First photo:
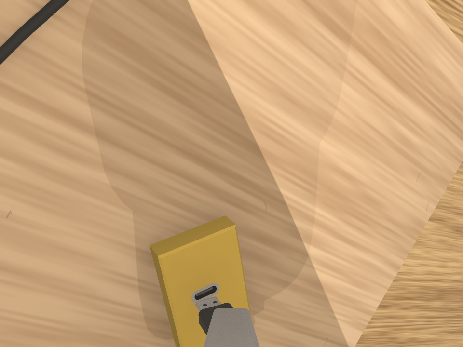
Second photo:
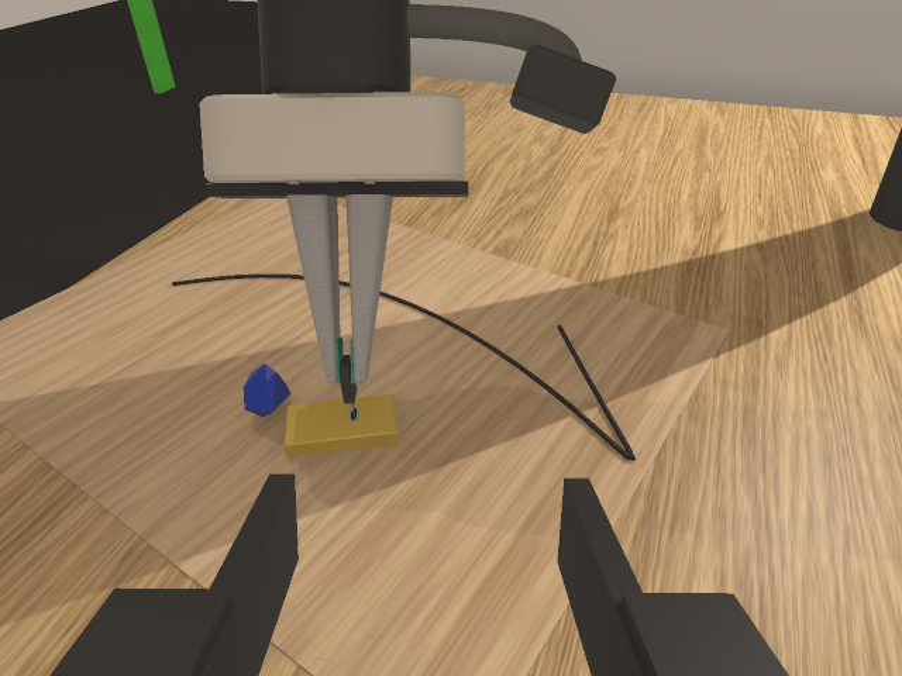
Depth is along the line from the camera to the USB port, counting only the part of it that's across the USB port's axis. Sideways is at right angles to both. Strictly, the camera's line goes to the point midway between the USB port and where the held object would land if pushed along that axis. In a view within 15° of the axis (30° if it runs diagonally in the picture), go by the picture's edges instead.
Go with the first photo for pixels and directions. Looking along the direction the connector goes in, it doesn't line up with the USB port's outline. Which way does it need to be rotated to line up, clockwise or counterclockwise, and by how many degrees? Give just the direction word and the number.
counterclockwise 9

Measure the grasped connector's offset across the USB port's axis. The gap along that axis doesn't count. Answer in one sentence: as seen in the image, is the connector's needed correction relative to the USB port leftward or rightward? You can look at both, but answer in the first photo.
Its needed correction is rightward.
